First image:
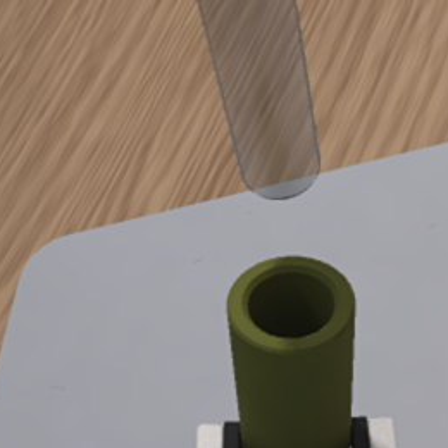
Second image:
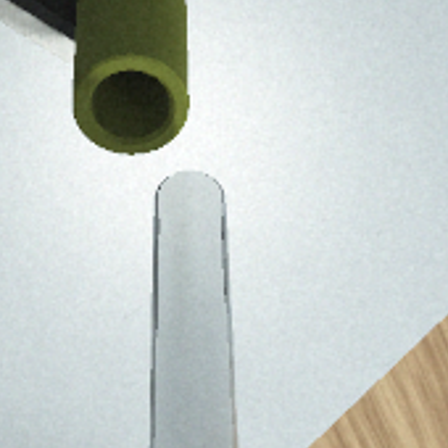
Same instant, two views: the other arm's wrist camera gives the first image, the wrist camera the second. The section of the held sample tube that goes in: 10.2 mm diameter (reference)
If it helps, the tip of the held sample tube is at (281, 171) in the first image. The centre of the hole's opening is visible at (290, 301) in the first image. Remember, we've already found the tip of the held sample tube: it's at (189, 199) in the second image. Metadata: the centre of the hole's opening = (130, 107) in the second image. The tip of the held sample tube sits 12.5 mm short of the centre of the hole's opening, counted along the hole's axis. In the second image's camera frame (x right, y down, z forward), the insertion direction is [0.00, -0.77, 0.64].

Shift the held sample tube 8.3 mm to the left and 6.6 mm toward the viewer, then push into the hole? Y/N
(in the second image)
No. Swing the held sample tube's tail end 8.8° away from the viewer, pivoting on its tip. Then make that move, and push it straight in.
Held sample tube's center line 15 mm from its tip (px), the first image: (263, 81)
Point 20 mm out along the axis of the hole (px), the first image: (286, 184)
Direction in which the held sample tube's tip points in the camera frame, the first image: [0.13, 0.47, 0.87]
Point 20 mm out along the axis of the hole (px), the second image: (129, 195)
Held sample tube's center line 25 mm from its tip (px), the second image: (191, 295)
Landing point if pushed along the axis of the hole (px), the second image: (188, 145)
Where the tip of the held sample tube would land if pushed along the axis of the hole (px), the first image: (284, 242)
